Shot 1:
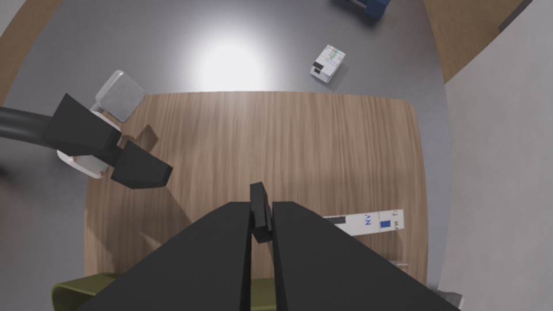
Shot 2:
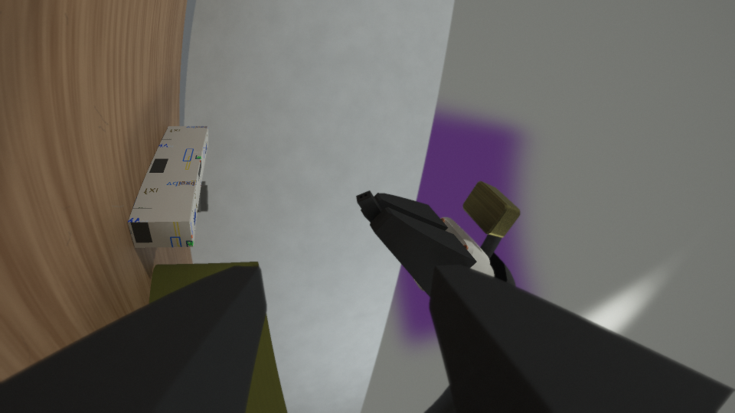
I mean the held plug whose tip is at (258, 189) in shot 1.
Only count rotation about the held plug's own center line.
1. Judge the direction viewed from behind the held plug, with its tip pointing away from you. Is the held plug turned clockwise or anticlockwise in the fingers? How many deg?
16° anticlockwise

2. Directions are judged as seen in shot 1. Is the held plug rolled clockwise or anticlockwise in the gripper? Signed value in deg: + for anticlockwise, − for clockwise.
16
